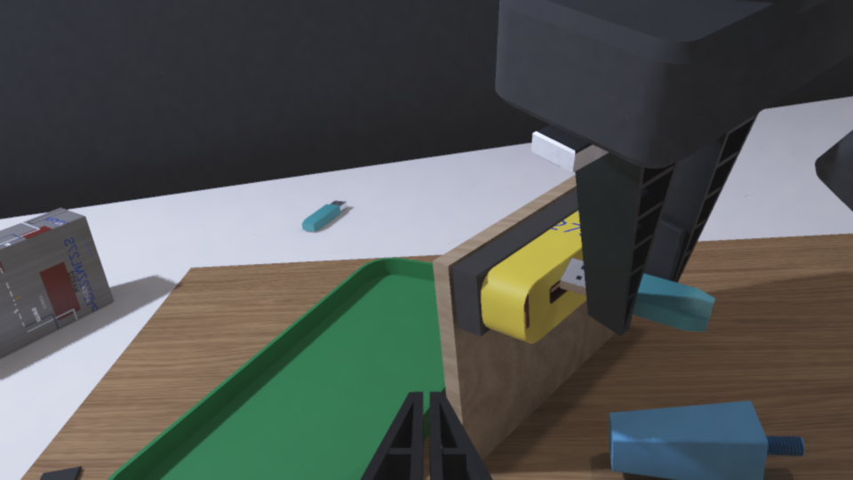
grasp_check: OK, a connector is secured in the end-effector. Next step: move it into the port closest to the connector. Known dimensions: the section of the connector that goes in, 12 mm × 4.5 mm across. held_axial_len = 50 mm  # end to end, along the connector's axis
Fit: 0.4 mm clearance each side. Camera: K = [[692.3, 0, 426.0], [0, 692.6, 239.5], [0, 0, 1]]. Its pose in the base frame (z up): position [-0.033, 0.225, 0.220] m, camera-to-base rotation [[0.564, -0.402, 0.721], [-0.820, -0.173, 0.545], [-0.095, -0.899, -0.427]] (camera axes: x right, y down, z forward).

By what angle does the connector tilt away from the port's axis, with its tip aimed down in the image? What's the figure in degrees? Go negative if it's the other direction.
0
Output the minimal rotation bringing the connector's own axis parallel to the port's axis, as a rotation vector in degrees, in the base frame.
[-9, 1, -13]
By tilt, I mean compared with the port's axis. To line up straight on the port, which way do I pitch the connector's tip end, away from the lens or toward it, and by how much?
Away from the lens, 16°
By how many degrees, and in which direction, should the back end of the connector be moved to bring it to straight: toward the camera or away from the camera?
16°, toward the camera
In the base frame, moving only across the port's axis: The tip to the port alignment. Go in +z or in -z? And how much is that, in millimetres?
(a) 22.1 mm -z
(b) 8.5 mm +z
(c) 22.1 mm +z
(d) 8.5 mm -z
d
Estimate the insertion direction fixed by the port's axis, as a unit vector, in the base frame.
[0.12, 0.99, 0.00]
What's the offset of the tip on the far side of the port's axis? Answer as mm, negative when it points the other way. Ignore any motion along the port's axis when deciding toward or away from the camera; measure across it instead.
-6.5
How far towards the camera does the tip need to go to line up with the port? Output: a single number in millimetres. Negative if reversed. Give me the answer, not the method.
-6.5
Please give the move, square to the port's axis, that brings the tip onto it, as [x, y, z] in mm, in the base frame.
[2.1, -0.3, -8.5]
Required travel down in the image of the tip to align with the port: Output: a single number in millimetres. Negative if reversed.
5.9
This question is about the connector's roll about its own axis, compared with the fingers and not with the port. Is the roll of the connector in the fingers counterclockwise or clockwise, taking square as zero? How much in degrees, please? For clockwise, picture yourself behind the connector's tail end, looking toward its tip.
7° counterclockwise
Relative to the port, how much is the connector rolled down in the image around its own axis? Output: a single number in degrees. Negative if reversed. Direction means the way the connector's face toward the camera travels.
14
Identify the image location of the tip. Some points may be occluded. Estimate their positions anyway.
(565,272)
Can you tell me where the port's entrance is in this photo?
(560,288)
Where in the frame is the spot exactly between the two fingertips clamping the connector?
(630,305)
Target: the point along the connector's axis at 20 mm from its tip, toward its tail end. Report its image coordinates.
(620,288)
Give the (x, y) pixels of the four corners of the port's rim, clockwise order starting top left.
(550,289), (569,274), (569,287), (551,301)
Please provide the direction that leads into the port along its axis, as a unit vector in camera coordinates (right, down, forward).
[-0.74, -0.22, 0.63]
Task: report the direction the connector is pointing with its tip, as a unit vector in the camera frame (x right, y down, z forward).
[-0.88, -0.26, 0.40]
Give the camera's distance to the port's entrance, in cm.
26.1 cm
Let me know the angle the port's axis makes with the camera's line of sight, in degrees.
63
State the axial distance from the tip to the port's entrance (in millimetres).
3.7
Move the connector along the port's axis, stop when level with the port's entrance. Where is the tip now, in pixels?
(556,270)
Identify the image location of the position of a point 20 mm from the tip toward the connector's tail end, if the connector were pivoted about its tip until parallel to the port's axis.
(616,287)
